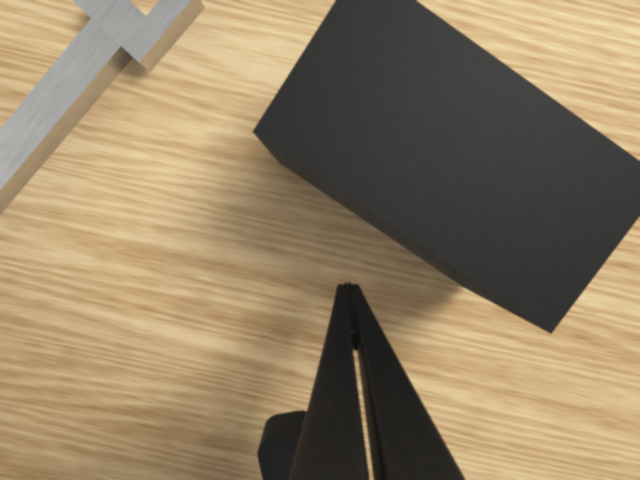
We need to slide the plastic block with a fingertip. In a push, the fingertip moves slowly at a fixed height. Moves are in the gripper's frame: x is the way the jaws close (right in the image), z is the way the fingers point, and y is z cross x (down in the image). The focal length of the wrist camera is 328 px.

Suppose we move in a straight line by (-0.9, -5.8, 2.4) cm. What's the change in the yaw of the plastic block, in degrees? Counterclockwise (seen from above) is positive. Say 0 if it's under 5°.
-18

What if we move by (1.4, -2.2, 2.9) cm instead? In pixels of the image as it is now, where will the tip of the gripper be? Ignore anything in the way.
(375, 210)

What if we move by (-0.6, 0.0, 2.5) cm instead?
(330, 258)
